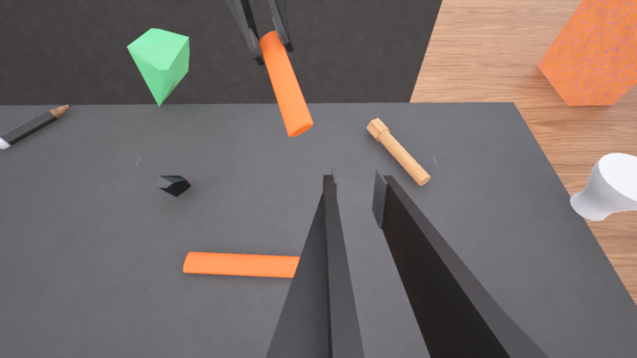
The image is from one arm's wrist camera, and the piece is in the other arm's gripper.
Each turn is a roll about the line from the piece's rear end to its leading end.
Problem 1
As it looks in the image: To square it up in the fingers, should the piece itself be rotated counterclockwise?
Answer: no
